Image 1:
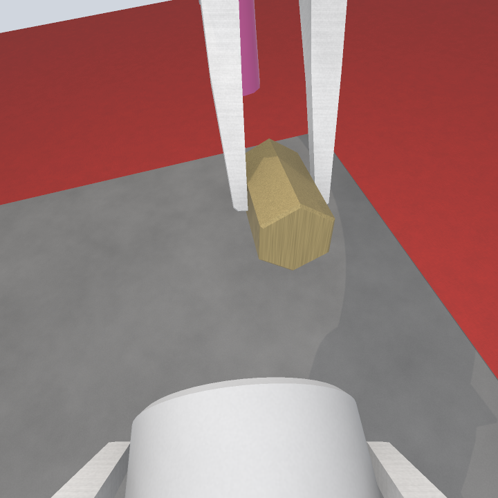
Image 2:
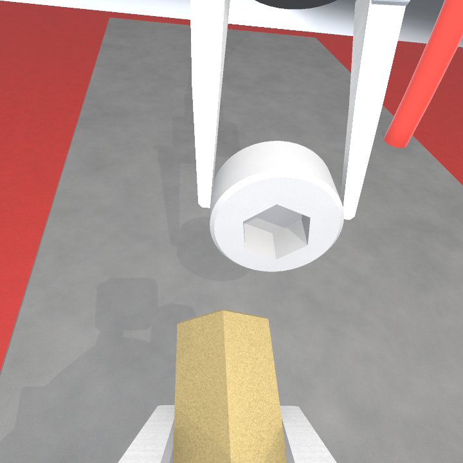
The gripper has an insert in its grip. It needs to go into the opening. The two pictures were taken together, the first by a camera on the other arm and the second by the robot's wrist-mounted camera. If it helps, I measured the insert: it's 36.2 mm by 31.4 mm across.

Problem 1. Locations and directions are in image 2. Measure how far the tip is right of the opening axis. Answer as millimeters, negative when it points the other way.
-25.6
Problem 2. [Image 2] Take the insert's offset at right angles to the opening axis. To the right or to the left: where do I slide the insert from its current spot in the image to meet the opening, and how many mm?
To the right, 25.6 mm
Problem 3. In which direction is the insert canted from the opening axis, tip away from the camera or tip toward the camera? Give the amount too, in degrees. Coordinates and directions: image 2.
Toward, 11 deg
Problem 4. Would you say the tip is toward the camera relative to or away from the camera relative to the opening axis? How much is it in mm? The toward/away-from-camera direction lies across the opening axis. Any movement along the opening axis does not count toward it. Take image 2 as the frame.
Toward, 13.6 mm
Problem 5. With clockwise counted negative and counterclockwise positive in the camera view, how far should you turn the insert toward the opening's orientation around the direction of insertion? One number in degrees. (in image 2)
+5°
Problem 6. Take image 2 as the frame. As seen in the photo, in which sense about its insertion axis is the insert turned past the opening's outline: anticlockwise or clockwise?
clockwise
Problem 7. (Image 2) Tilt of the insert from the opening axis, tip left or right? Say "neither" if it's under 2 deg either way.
Left
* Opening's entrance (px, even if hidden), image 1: [245, 415]
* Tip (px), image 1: [296, 241]
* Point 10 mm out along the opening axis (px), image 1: [242, 385]
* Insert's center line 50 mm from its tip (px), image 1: [272, 180]
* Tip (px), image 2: [223, 328]
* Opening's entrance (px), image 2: [276, 233]
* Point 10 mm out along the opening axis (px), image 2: [278, 247]
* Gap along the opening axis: 63.7 mm
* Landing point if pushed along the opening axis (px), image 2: [225, 217]
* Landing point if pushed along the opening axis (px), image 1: [331, 398]
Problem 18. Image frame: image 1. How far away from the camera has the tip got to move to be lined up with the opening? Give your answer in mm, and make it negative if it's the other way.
+7.1
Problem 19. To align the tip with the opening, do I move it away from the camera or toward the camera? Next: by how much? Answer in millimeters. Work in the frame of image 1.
Away, 7.1 mm
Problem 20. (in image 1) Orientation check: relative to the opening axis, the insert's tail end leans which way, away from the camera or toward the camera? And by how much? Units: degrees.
Away, 10 deg
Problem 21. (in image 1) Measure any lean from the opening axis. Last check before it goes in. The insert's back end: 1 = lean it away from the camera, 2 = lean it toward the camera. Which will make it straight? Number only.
2
